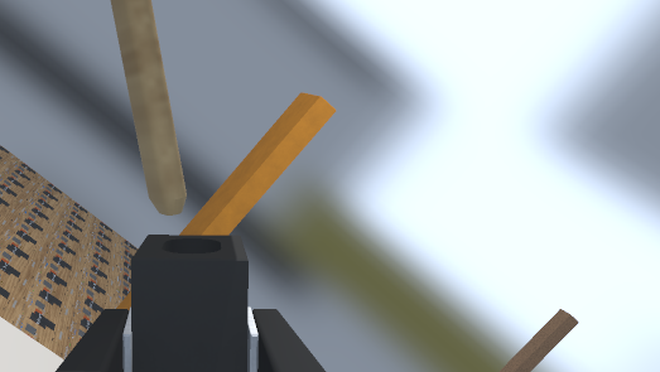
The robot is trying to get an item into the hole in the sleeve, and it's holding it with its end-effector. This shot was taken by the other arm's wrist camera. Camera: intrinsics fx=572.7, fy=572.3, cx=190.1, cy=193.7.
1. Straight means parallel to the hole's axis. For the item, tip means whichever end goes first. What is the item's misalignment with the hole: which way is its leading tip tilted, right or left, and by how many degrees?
Right, 10.3 degrees
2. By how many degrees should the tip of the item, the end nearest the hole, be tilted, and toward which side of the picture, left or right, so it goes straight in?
10.3° to the left
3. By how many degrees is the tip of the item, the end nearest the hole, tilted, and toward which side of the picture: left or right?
10.3° to the right
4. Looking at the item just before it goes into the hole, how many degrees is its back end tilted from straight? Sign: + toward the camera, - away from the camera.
+4.8°
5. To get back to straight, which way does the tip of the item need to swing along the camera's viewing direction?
Toward the camera
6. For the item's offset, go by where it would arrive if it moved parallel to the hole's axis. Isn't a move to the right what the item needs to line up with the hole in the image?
Yes
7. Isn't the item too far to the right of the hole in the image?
No
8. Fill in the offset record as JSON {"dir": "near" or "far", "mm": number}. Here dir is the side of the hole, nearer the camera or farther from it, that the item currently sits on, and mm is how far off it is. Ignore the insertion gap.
{"dir": "near", "mm": 3.3}
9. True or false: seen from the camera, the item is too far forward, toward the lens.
True
